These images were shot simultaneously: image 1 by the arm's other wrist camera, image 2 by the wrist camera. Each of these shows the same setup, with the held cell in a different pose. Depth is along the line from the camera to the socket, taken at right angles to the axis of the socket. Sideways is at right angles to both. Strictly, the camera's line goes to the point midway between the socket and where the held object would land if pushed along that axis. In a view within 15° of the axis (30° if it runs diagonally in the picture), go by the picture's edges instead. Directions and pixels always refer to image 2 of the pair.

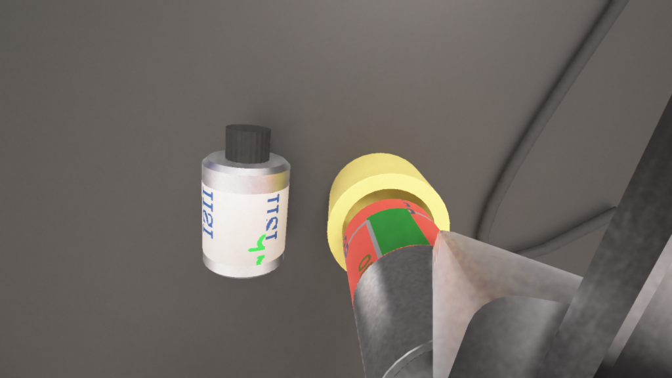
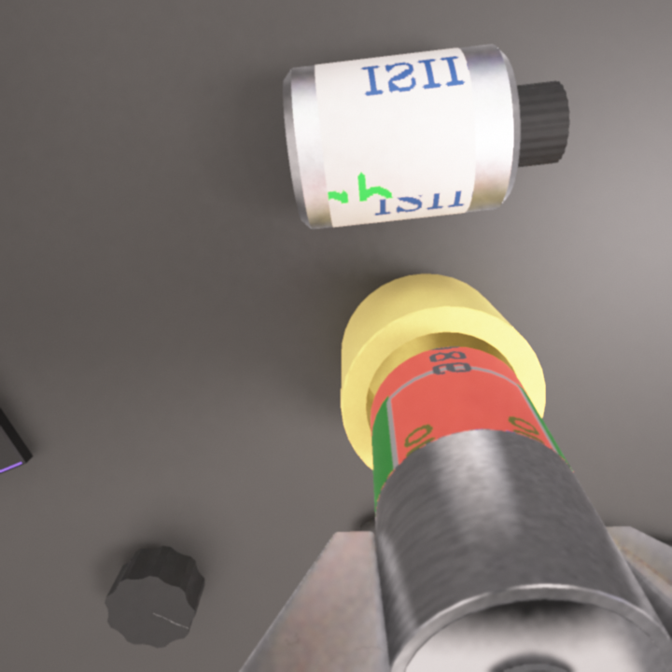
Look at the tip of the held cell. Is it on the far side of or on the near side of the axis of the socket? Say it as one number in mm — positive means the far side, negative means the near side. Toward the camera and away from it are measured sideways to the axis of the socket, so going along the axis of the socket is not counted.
-0.7
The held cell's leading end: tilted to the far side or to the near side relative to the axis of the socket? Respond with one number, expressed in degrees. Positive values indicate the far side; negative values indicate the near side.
-3.8
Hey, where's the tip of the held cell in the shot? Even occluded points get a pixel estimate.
[448, 417]
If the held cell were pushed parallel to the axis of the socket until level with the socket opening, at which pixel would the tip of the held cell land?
[442, 402]
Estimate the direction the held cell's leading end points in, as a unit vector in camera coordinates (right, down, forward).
[0.02, -0.39, 0.92]

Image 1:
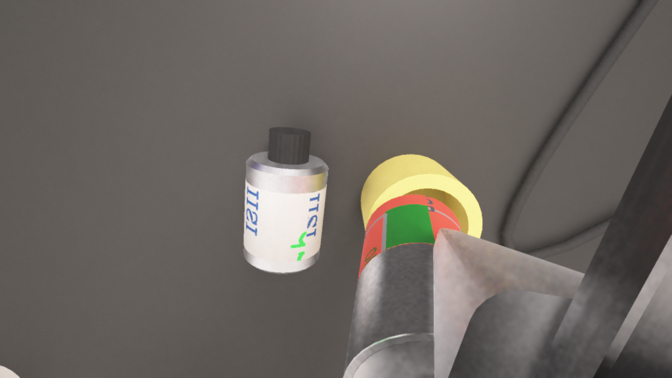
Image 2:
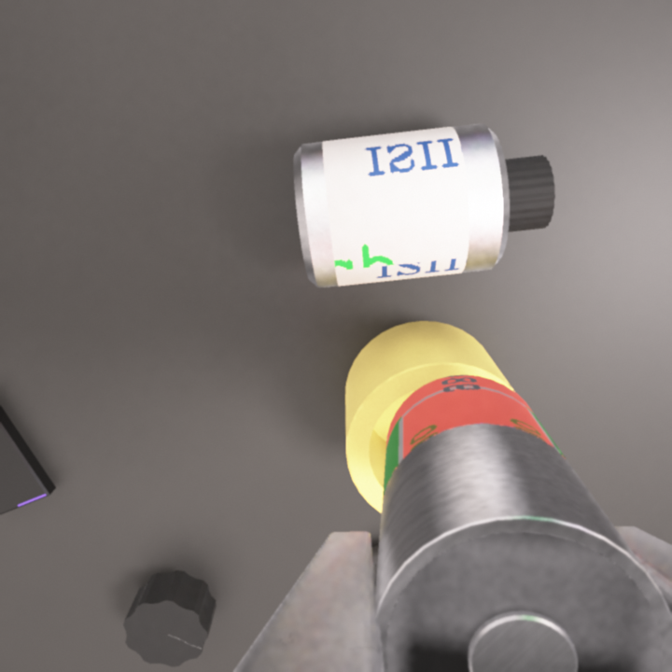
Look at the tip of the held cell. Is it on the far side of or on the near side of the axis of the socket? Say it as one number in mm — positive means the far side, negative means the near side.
-7.3
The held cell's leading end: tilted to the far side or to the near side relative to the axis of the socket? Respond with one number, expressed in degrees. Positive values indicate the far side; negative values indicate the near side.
+9.2
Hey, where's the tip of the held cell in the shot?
[463, 448]
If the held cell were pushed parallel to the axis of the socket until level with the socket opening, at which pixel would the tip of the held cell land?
[450, 418]
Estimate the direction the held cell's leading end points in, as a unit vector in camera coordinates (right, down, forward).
[0.11, -0.18, 0.98]

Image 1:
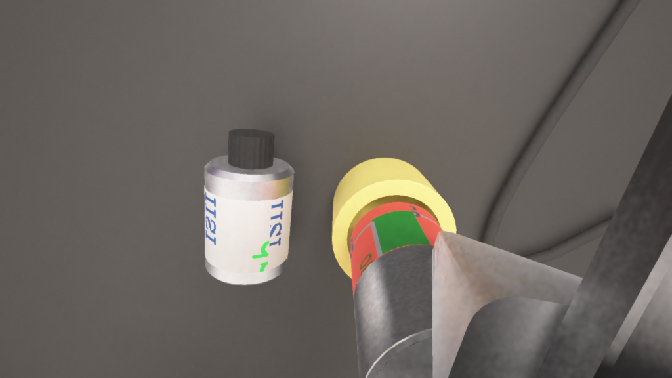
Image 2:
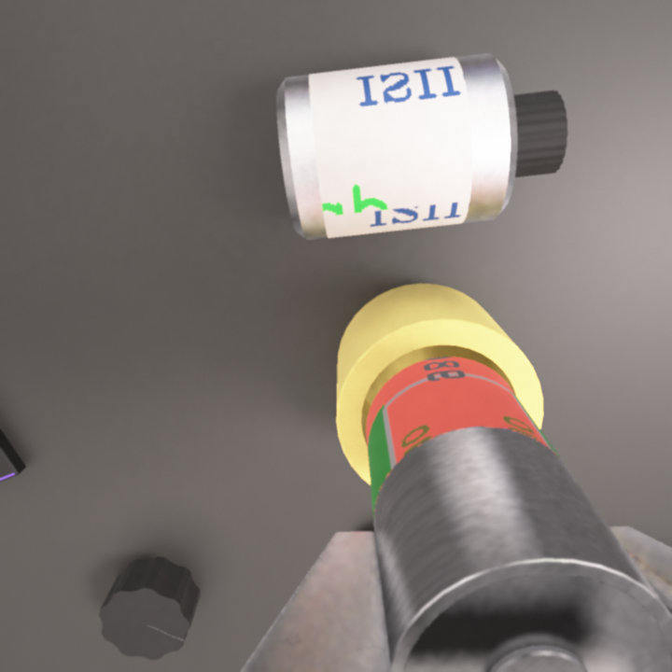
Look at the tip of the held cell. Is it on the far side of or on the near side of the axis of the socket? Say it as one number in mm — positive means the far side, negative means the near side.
0.0
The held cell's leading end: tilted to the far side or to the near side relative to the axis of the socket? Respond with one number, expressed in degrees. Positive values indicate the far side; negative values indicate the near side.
0.0
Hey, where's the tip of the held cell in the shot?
[443, 428]
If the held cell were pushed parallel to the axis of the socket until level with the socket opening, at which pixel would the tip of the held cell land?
[439, 418]
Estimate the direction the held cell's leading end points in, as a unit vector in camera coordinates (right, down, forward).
[0.00, -0.31, 0.95]
